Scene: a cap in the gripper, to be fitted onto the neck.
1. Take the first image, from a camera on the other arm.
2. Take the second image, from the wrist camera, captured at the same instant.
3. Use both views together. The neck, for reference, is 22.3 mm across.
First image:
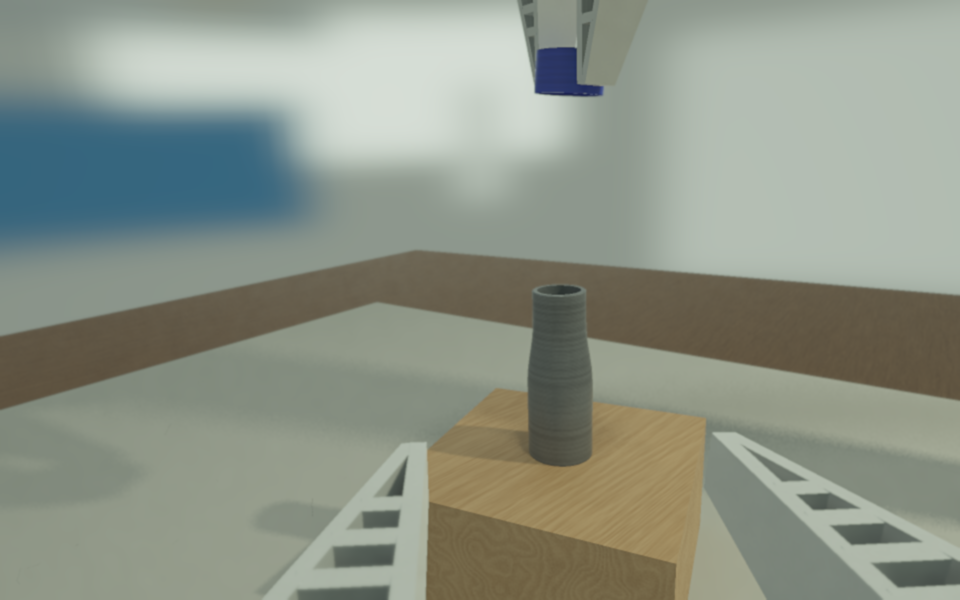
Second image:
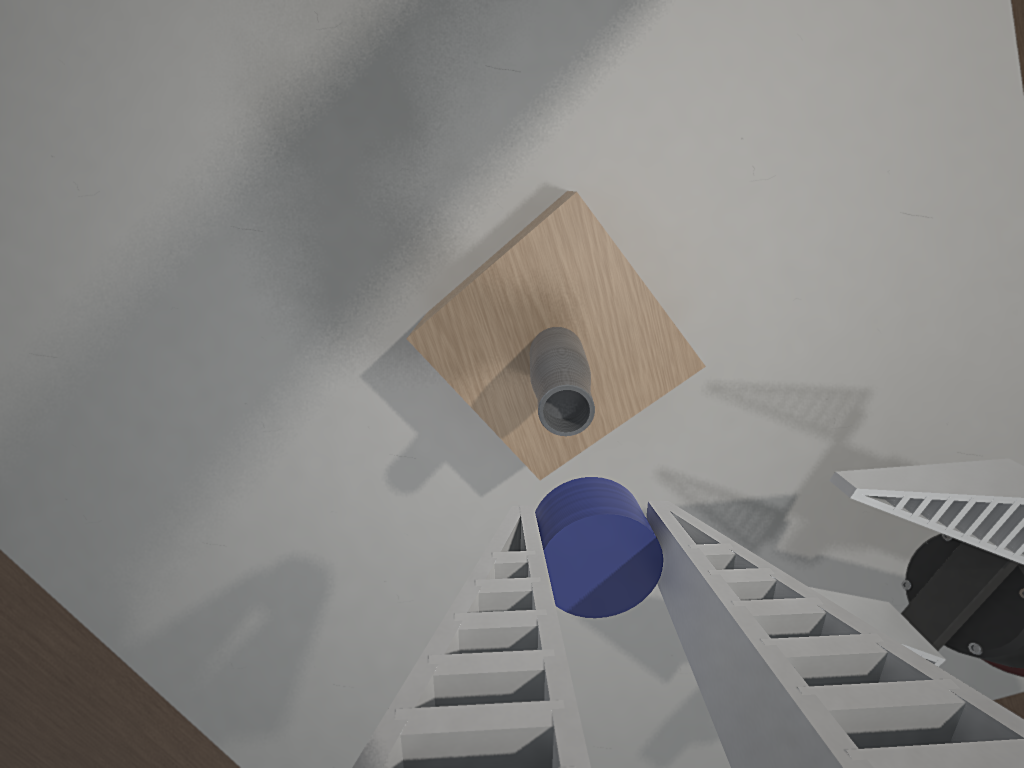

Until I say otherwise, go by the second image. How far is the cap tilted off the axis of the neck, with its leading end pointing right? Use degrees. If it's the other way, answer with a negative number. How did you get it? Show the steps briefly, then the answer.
Leading end at (586, 525)
10 mm back along its center line: (595, 551)
If it were straight, that would be at (591, 553)
The difference has a component of 4.3 px right
At about 4.52 px/mm, that's 4.3 / 4.52 = 1.0 mm
Its rear end leans asin(1.0 / 10) = 6° that way, so its leading end points left
Answer: -6

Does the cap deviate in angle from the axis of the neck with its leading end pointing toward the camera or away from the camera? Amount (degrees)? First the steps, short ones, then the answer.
If it were straight, the cap would be seen about 38° from end-on
It's seen about 37° from end-on
Its rear end leans 38 - 37 = 1° toward the camera, so its leading end points away from the camera
Answer: 1° away

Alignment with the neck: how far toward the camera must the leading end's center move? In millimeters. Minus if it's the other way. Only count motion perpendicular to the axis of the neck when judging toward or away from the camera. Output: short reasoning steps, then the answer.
The second image: leading end at (586, 525), neck at (566, 411)
The first image: leading end at (568, 94), neck at (559, 289)
Let g be the gap along the axis, d the offset away from the second image's camera, and s the offset to the right in the second image
s ≈ 0.1 mm
In the second image it looks 27.8 mm out along the axis: 0.43 g + 0.9 d = 27.8
In the first image it looks 75.7 mm out along the axis: 0.97 g - 0.15 d - 0.16 s = 75.7
Solving: g = 77.1 mm, d = -6.0 mm
Answer: -6.0
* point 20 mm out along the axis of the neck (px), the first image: (558, 241)
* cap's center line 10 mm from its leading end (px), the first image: (570, 67)
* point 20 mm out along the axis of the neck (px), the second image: (570, 435)
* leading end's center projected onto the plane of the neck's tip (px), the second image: (564, 398)
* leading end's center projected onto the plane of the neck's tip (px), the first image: (569, 287)
